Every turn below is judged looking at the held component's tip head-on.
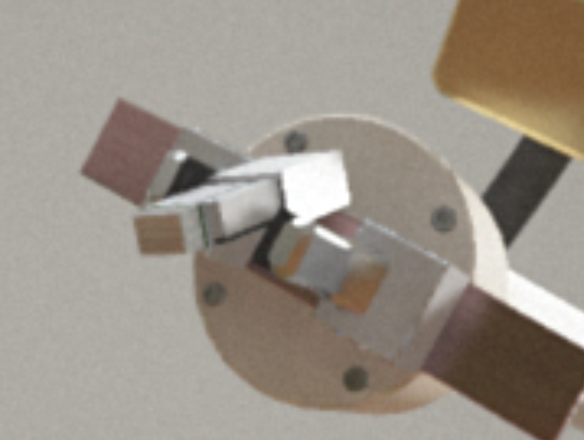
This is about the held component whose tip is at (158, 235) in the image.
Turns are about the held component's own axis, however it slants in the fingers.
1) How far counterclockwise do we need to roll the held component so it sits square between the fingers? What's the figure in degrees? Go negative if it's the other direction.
-30
